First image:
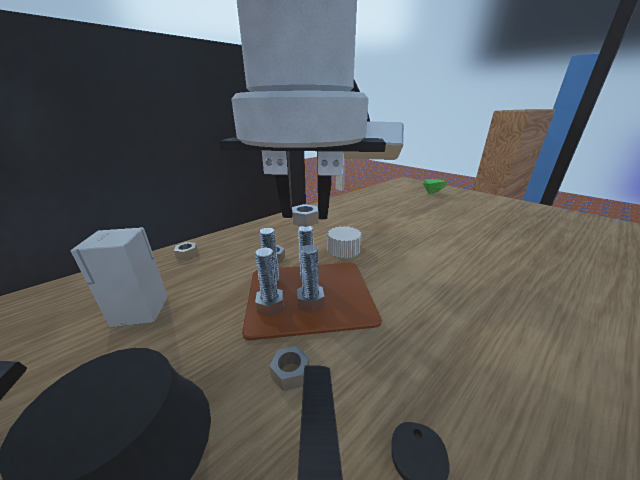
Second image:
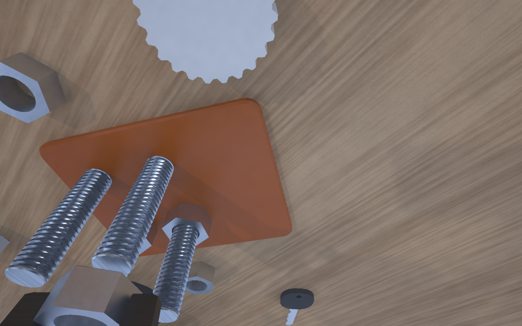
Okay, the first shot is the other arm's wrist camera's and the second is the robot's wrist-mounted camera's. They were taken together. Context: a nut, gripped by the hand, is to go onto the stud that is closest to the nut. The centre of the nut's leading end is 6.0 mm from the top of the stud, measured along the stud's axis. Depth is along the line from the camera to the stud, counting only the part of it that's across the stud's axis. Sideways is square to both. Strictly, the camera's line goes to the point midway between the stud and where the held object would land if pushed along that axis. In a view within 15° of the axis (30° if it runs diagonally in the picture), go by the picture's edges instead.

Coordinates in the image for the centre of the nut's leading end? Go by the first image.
(305, 221)
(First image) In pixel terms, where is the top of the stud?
(305, 228)
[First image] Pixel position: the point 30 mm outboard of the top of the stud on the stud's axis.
(304, 191)
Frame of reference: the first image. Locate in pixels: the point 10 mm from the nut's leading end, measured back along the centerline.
(304, 209)
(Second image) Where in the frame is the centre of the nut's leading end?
(101, 286)
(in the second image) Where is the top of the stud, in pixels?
(111, 266)
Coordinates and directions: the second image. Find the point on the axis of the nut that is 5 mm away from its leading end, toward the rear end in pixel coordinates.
(92, 305)
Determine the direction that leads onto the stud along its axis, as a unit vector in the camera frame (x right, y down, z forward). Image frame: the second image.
[0.01, -0.61, 0.79]
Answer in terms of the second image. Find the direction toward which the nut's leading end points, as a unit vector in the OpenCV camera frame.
[0.01, -0.61, 0.79]
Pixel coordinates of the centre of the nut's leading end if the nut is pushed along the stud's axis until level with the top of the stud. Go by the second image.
(111, 266)
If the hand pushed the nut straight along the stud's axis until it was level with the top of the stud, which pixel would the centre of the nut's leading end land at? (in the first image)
(305, 228)
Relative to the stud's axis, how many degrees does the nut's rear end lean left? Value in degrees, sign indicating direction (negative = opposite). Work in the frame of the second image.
0
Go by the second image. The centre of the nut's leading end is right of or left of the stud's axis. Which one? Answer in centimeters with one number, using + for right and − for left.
0.00
